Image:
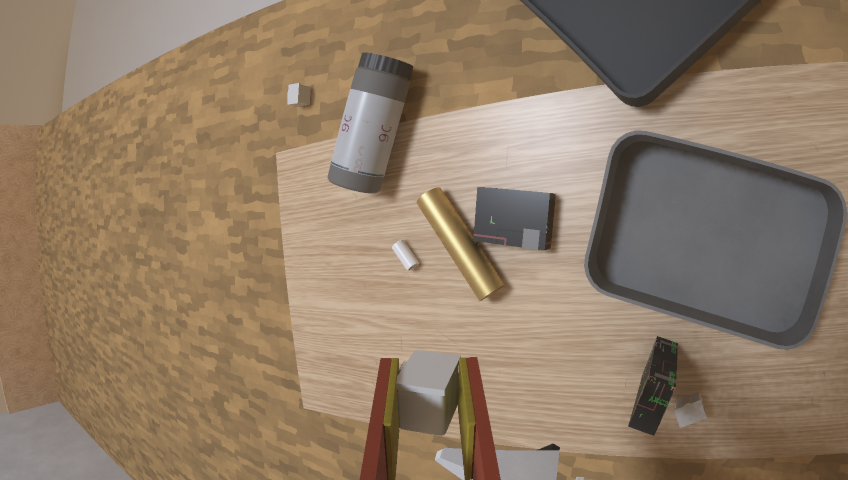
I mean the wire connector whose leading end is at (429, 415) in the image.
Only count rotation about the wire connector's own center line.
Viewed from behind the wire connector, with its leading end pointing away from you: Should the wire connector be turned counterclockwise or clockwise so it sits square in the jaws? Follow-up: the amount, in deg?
16.6 degrees counterclockwise

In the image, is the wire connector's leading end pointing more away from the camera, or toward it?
Away
